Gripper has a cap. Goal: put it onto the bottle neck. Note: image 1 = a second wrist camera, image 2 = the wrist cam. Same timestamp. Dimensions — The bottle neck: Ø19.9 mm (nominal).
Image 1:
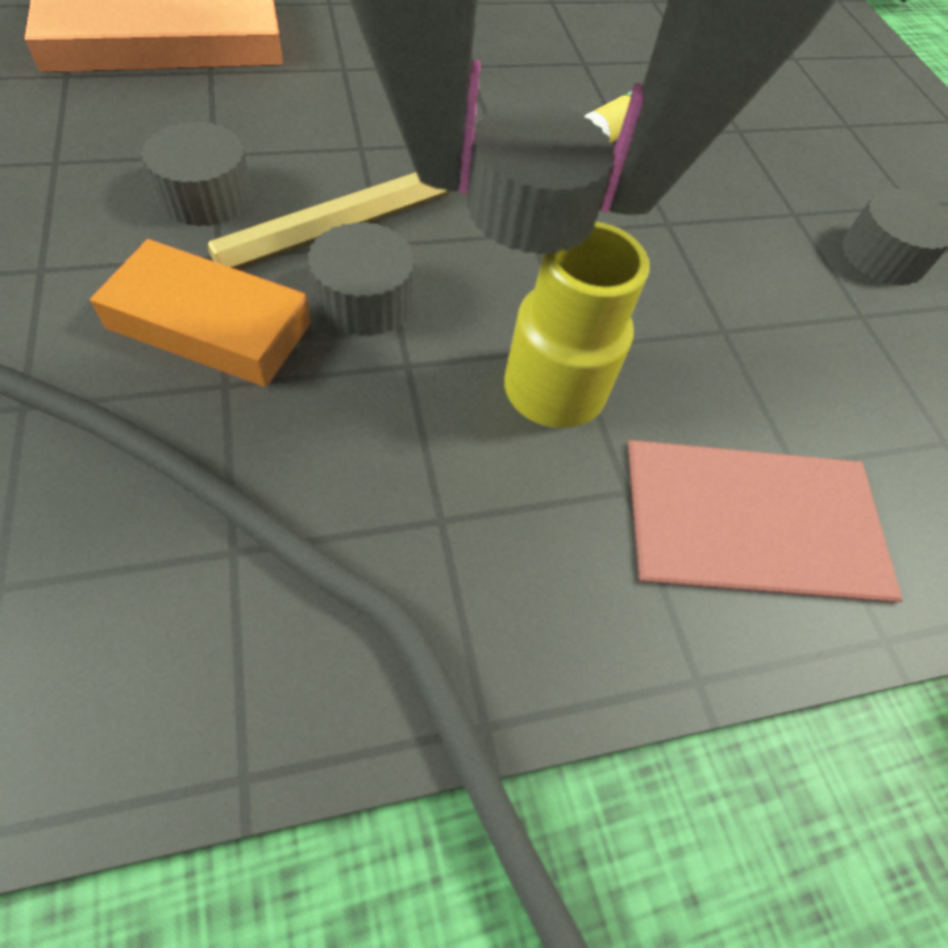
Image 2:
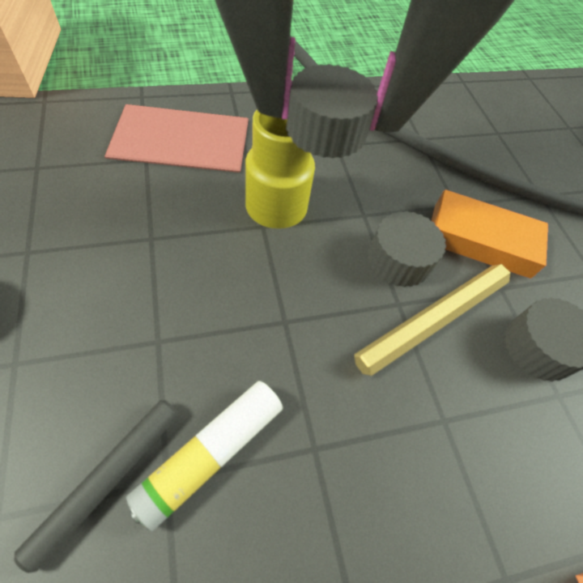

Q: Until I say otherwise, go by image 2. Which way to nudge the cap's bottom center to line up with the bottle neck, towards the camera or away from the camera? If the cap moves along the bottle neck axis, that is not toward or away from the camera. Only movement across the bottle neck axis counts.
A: away
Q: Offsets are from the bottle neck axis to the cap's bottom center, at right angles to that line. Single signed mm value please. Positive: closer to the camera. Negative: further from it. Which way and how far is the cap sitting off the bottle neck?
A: 6.1
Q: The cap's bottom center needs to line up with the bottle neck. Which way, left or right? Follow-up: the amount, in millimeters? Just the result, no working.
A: left, 13.3 mm
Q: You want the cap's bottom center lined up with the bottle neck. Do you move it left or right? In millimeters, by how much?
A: left, 13.3 mm
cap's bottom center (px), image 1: (531, 208)
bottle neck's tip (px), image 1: (597, 255)
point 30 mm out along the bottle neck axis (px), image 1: (648, 96)
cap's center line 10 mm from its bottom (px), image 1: (541, 160)
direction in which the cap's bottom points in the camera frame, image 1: [-0.09, 0.51, 0.86]
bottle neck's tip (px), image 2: (284, 119)
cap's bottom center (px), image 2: (326, 130)
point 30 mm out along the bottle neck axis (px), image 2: (294, 17)
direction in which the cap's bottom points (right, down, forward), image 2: [-0.09, 0.51, 0.86]
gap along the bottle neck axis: 3.3 mm
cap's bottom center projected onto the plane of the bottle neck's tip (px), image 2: (325, 139)
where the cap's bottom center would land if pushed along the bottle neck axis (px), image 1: (528, 223)
